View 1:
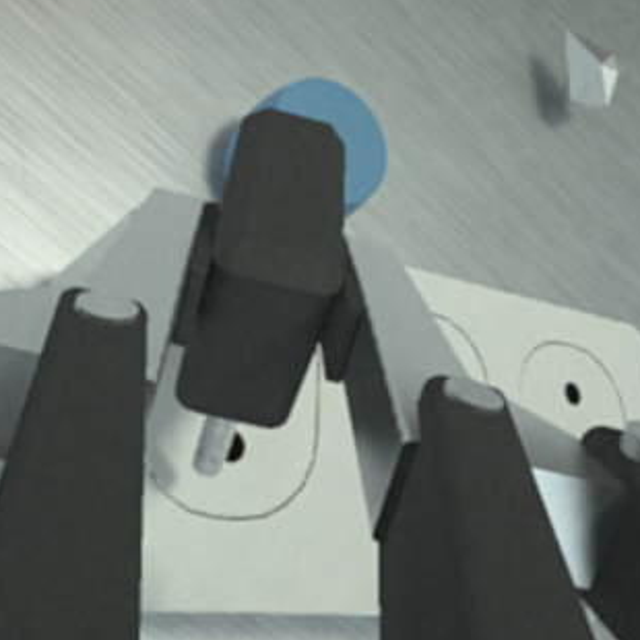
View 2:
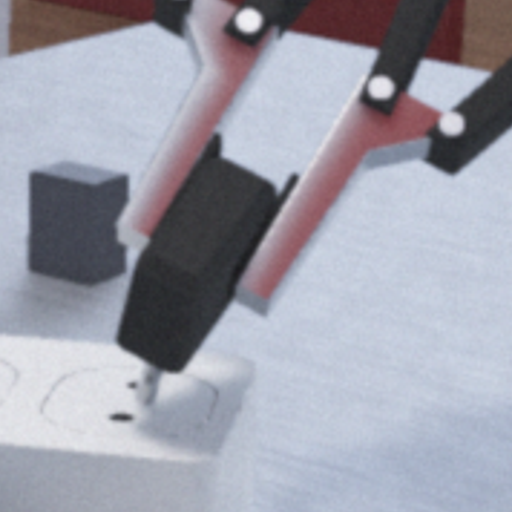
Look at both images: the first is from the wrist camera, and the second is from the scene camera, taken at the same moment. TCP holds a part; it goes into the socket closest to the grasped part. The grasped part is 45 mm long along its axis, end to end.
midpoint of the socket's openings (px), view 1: [235, 385]
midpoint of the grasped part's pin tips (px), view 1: [215, 414]
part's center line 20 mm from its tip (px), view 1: [245, 319]
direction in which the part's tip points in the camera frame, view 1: [-0.26, 0.78, 0.57]
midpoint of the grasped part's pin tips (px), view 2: [167, 366]
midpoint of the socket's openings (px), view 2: [130, 401]
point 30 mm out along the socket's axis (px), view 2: [135, 253]
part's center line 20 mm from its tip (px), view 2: [186, 301]
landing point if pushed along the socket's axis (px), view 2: [166, 394]
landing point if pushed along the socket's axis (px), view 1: [198, 419]
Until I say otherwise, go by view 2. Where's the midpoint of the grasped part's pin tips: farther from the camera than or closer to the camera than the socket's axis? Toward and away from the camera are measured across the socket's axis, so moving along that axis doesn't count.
farther
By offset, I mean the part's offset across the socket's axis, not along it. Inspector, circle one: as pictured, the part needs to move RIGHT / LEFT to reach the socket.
Left
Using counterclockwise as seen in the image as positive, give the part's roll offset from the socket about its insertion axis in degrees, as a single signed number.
-14
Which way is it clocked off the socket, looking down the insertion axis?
Clockwise
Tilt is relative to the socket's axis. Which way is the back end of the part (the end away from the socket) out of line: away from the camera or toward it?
Toward it
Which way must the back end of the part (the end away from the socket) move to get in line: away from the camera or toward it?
Away from the camera
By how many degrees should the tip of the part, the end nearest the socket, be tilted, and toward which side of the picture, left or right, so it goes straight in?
9° to the right
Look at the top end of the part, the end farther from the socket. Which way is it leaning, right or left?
Right
